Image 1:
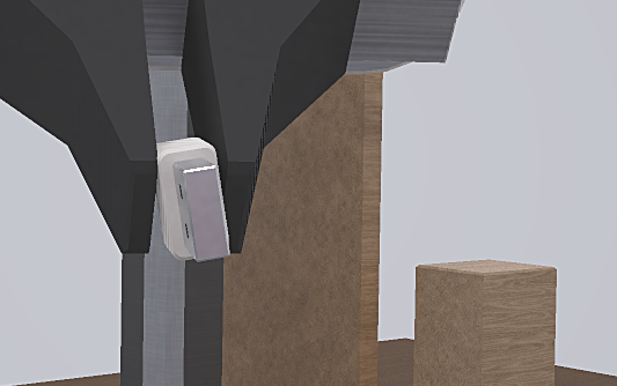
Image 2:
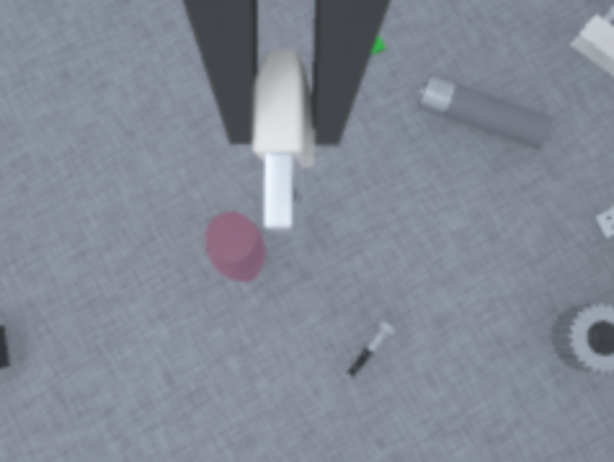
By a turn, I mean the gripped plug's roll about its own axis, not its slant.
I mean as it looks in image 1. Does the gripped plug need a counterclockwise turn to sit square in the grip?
No
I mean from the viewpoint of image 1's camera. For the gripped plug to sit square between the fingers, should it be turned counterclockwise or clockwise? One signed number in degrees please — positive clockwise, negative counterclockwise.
10
